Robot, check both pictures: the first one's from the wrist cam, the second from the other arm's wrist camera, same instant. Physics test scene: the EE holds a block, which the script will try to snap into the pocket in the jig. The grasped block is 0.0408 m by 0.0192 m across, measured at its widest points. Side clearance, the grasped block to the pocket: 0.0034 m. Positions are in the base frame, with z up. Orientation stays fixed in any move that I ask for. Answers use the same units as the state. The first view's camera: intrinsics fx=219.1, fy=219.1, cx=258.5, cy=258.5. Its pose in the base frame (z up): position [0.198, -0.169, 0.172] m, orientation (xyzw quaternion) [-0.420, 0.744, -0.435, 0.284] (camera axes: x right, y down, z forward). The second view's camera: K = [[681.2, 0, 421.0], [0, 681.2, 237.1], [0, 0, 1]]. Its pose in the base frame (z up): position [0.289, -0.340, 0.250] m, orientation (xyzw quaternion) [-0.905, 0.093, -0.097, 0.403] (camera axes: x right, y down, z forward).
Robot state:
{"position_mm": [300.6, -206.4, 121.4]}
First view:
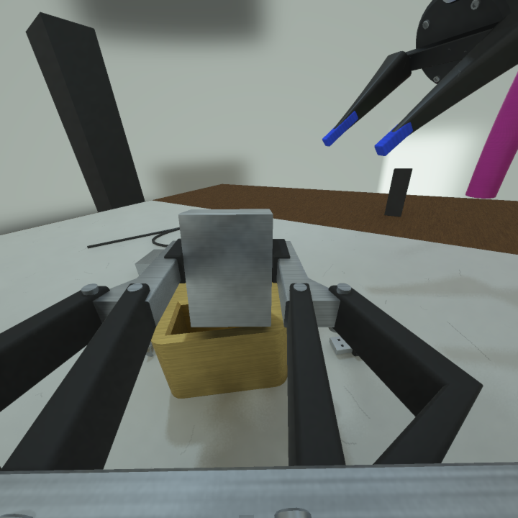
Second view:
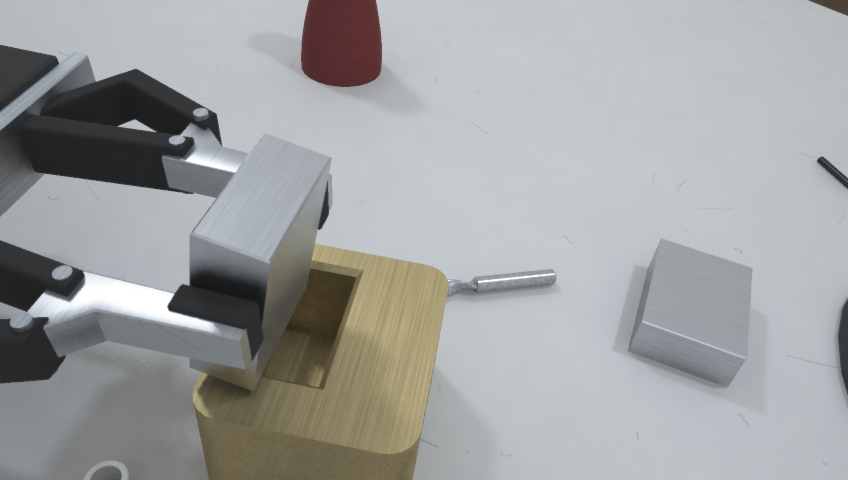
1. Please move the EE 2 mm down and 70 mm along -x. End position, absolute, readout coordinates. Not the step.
[230.6, -206.4, 119.4]
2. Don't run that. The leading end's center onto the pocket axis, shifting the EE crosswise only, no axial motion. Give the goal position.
[315.7, -200.5, 121.4]
